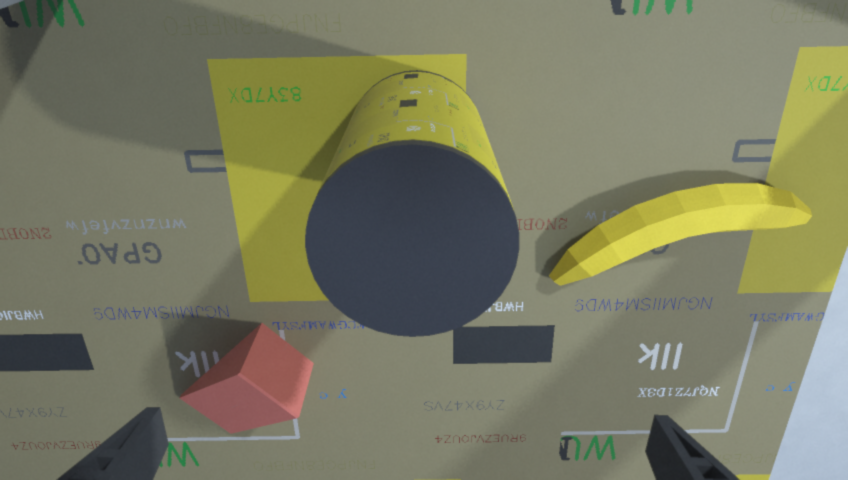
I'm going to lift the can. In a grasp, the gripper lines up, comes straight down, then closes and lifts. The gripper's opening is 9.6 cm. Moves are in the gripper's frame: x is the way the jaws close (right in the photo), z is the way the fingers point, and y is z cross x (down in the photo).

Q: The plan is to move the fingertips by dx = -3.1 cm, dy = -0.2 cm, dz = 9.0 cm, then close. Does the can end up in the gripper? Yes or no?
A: No

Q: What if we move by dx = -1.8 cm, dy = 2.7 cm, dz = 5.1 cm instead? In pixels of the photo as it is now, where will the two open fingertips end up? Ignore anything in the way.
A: (191, 369) and (512, 374)

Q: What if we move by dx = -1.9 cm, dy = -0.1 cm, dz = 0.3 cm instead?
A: (71, 410) and (550, 418)
